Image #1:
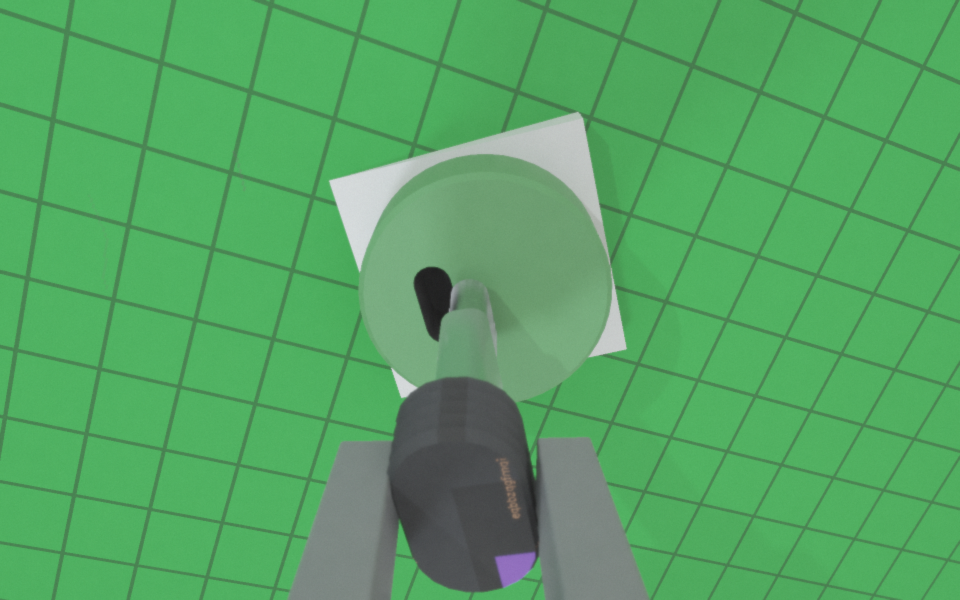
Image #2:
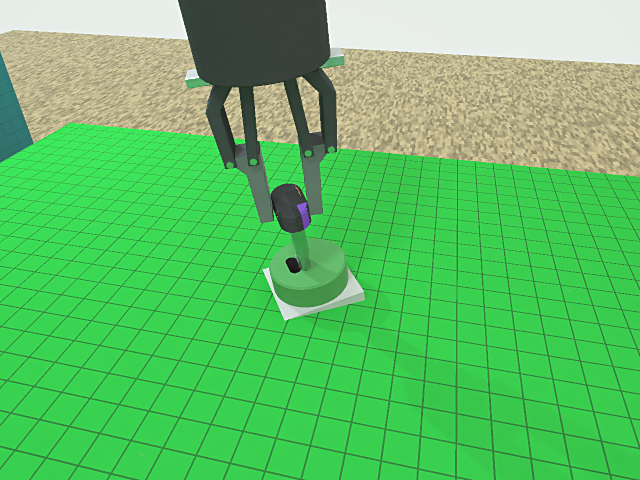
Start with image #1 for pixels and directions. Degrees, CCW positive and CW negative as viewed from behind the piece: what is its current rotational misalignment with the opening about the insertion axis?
-3°
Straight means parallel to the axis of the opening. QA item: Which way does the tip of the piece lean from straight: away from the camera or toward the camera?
The tip leans 7° toward the camera.
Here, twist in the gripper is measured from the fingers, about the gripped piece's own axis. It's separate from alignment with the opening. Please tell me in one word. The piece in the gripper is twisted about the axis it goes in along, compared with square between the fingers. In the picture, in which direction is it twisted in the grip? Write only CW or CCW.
CCW
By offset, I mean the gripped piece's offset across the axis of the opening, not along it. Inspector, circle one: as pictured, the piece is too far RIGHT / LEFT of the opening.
Right
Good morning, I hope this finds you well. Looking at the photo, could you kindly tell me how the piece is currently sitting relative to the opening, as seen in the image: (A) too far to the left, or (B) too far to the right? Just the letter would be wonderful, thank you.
B
